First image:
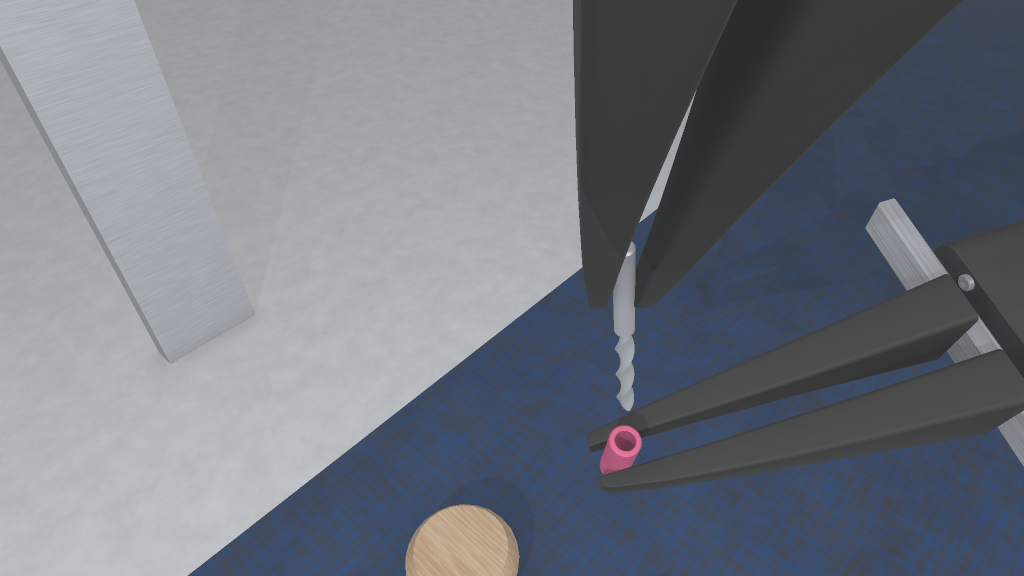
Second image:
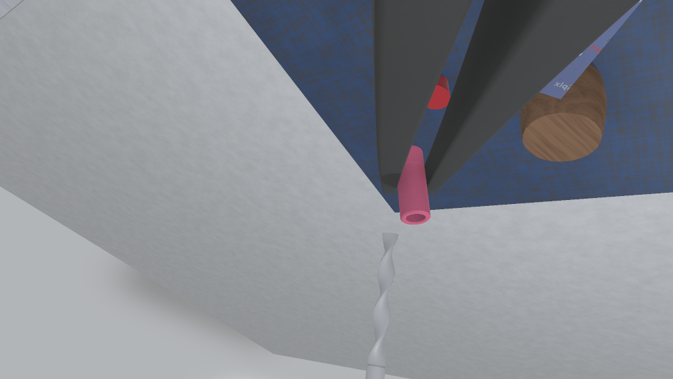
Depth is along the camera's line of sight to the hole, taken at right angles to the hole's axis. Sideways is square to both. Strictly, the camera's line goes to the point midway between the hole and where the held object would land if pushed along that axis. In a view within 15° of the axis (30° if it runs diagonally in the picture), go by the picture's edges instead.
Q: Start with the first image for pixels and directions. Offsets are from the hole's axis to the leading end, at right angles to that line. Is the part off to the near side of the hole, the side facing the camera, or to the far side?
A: far
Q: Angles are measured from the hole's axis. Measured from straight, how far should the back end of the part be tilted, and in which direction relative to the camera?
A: 3°, toward the camera
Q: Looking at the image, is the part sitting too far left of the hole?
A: Yes
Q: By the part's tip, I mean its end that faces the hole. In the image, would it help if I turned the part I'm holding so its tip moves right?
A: No
